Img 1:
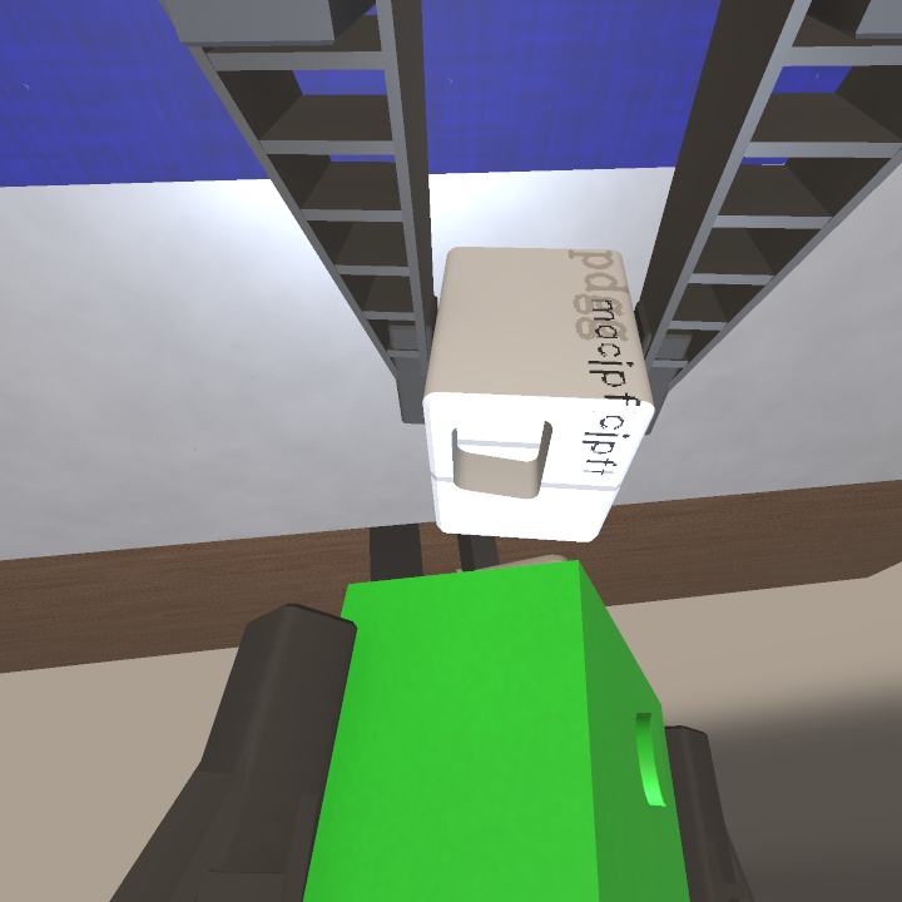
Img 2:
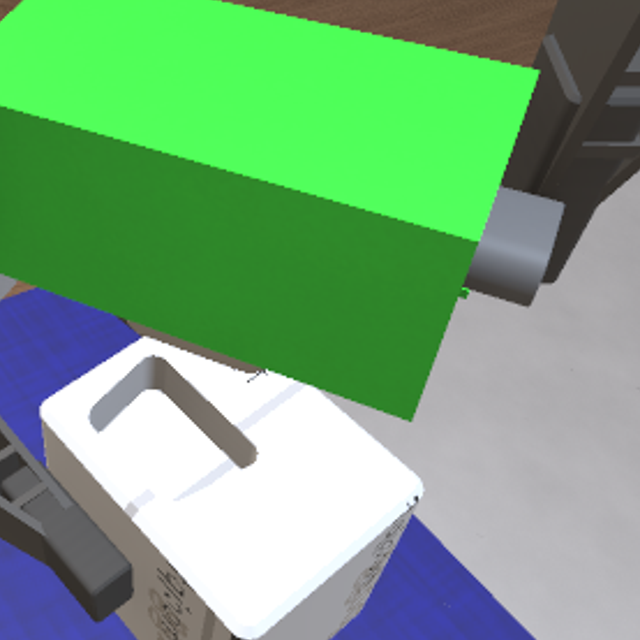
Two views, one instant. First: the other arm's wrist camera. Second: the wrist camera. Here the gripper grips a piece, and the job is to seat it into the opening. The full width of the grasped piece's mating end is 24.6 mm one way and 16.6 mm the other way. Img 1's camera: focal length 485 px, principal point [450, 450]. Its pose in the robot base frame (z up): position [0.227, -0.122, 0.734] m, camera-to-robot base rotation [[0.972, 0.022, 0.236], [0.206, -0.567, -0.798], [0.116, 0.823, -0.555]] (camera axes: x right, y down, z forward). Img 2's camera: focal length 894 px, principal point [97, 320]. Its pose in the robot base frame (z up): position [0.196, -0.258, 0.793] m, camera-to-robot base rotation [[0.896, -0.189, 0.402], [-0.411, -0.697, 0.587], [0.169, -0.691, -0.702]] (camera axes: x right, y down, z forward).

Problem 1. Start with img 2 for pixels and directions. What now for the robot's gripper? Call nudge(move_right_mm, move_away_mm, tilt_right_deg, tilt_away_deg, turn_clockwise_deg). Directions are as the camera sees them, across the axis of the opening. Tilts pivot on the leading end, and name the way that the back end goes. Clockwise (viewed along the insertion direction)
nudge(-5.2, -4.0, 2, -1, 24)
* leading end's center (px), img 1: [534, 592]
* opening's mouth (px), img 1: [498, 462]
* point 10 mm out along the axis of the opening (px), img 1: [496, 509]
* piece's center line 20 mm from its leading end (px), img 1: [535, 738]
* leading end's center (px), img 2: [214, 311]
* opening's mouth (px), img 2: [166, 429]
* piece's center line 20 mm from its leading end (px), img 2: [222, 199]
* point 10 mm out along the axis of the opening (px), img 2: [169, 391]
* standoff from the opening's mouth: 24 mm
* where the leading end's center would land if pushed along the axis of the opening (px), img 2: [202, 411]
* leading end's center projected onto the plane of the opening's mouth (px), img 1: [533, 467]
